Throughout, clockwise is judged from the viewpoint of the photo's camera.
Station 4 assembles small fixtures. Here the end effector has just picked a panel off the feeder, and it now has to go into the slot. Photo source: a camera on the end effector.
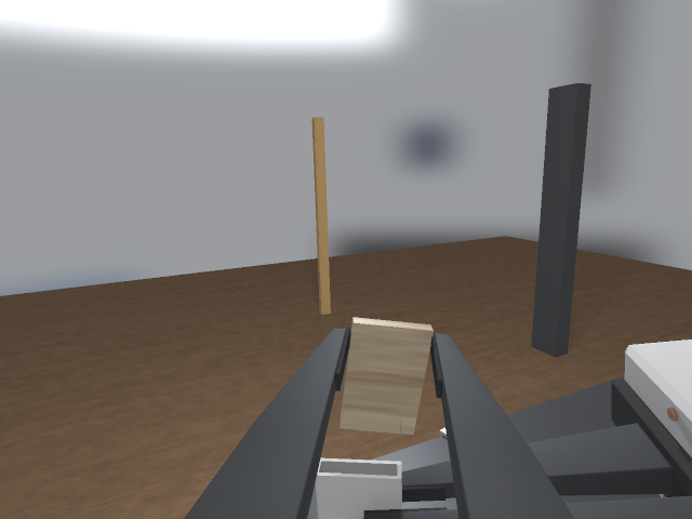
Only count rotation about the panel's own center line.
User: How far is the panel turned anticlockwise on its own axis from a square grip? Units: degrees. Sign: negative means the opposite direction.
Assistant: +6
